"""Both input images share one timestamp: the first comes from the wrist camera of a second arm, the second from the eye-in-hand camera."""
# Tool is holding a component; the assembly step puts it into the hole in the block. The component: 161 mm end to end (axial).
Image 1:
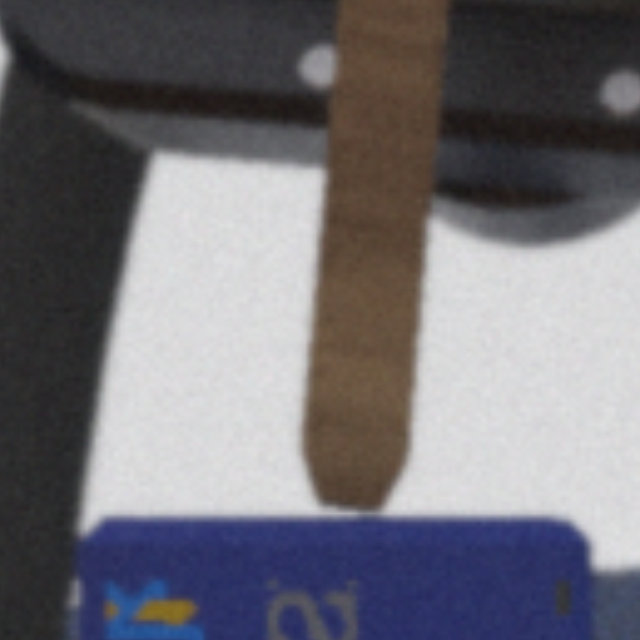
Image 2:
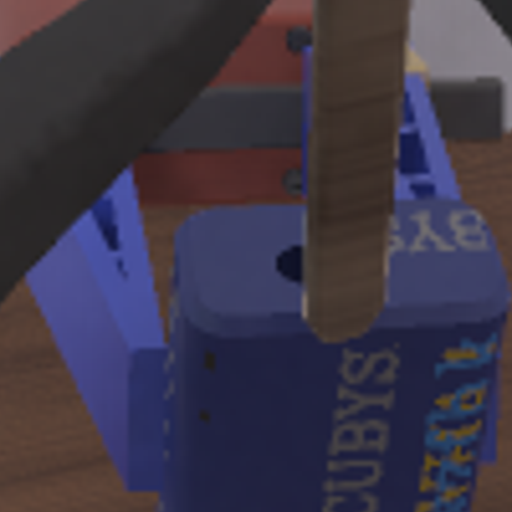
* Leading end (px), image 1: [349, 508]
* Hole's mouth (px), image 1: [362, 517]
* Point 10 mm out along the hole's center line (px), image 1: [362, 371]
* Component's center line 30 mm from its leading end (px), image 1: [384, 116]
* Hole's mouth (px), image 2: [324, 263]
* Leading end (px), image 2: [342, 330]
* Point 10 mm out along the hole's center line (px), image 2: [333, 188]
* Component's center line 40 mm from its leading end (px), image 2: [358, 64]
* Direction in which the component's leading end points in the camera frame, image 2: [-0.06, 0.74, 0.67]
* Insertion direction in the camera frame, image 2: [-0.11, 0.87, 0.48]
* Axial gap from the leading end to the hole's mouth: 0.5 mm
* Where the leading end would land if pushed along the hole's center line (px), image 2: [342, 334]
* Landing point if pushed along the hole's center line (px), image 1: [349, 515]
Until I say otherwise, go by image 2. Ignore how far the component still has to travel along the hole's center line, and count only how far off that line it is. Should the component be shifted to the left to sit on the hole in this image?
Yes
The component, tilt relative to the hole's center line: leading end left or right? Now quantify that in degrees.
Right, 2.3°
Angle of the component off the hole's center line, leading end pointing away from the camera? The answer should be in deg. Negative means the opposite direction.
+13.7
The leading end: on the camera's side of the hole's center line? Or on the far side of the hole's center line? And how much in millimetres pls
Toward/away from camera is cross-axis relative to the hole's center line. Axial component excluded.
Camera's side, 9.7 mm
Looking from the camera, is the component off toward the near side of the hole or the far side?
Near side
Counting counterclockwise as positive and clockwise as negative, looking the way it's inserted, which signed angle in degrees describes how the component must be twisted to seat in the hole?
-9.8°
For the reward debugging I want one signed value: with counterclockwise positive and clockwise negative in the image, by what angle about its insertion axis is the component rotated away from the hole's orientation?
9.8°
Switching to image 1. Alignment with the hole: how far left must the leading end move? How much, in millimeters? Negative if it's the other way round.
-0.9
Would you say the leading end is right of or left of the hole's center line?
Left
